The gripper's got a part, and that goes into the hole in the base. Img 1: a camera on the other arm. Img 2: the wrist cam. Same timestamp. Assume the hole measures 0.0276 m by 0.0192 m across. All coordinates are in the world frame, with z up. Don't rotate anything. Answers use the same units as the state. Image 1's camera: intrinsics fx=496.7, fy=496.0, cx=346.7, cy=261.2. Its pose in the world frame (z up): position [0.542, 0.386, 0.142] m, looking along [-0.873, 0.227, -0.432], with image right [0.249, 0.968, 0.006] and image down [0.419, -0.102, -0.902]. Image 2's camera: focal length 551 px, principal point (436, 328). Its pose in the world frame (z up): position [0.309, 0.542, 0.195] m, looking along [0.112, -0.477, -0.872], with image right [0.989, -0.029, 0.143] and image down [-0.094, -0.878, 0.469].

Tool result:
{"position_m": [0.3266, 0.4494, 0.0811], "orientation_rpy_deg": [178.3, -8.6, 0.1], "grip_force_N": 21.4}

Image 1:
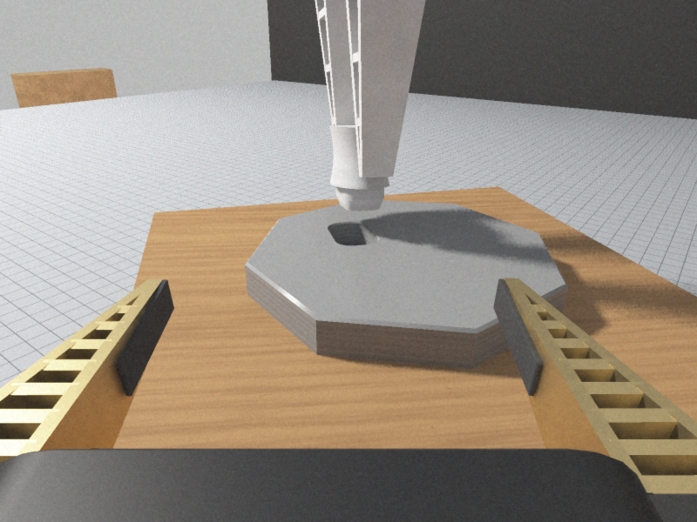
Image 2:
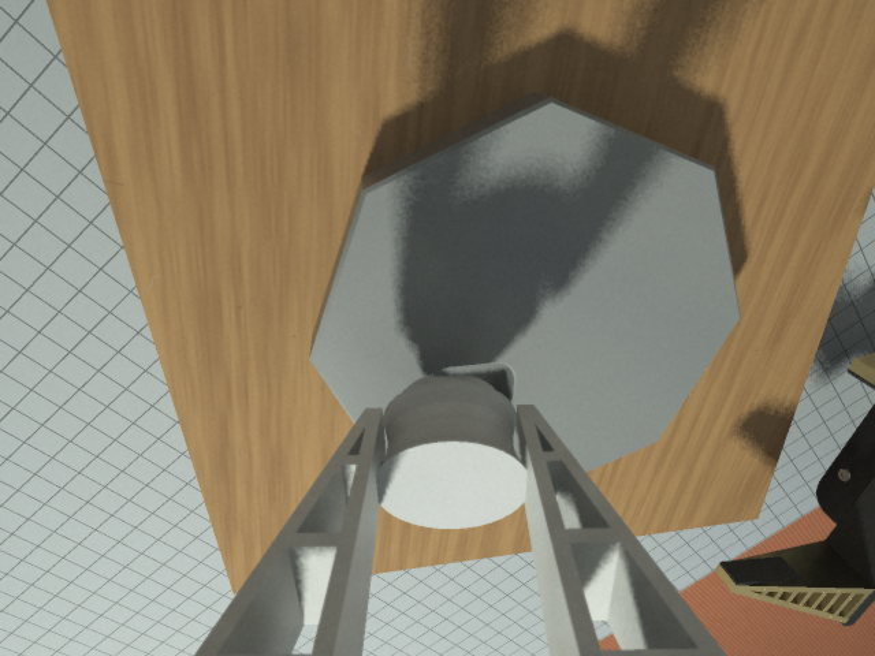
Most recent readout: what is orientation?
[178.3, -8.6, 0.1]
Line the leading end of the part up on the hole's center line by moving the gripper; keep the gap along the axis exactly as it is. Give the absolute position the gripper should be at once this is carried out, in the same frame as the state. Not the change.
[0.3351, 0.4441, 0.0811]
